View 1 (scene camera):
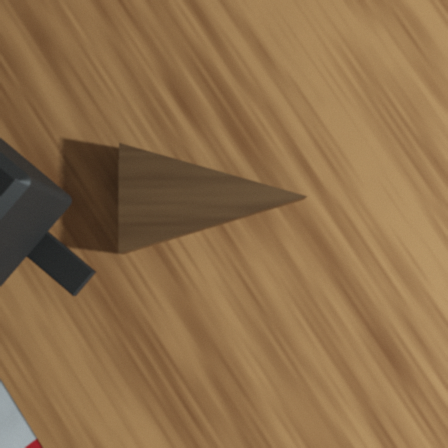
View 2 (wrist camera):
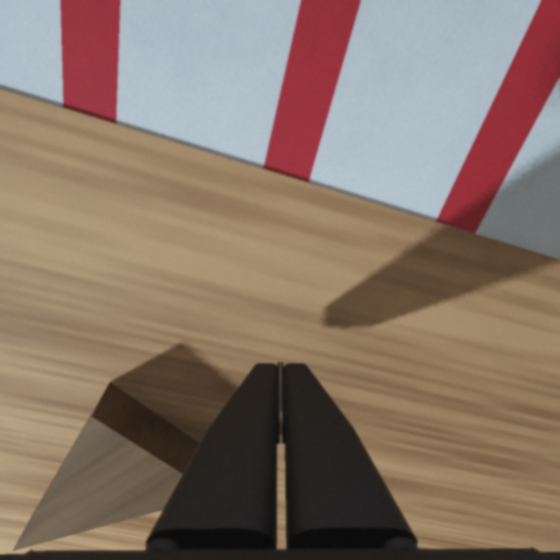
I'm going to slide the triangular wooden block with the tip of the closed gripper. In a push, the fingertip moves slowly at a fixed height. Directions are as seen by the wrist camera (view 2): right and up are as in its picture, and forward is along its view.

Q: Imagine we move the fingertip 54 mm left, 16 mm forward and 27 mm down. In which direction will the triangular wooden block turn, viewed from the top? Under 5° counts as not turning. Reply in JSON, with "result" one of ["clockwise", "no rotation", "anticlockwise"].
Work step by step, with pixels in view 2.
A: The push goes from (280, 371) to (117, 443).
In view 2, it goes mostly left.
The center of mass is at (110, 475). Projected to the push's height, it's at (107, 482).
The push's line passes above the center of mass.
Pushing left, above the center of mass, turns it counterclockwise.
Answer: {"result": "anticlockwise"}
